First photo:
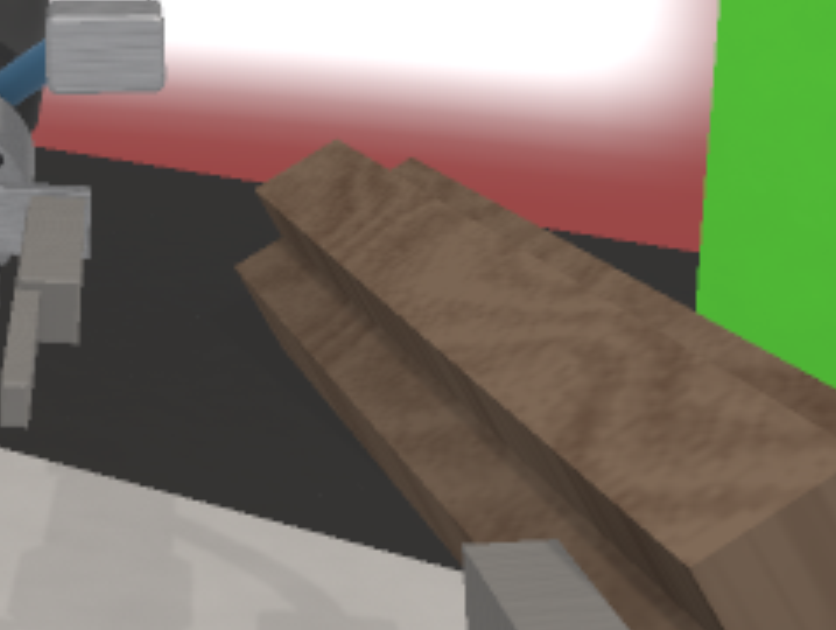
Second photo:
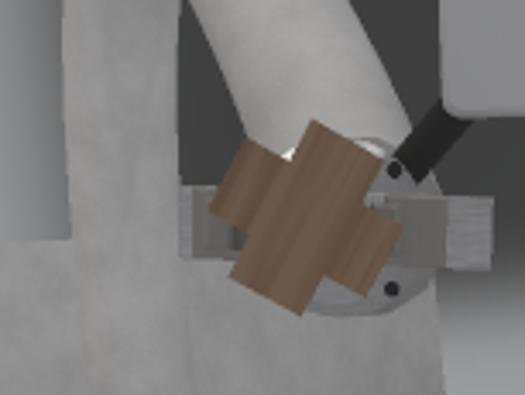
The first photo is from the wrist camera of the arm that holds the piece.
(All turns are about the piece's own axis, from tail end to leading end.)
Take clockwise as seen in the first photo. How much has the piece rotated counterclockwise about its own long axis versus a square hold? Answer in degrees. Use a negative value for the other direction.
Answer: 27
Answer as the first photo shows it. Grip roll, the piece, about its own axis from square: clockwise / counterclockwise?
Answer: counterclockwise
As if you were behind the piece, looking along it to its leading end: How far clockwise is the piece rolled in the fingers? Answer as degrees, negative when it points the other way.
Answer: -27
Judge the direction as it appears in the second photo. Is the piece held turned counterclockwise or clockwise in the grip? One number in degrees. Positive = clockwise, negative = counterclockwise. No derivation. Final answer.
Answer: 27
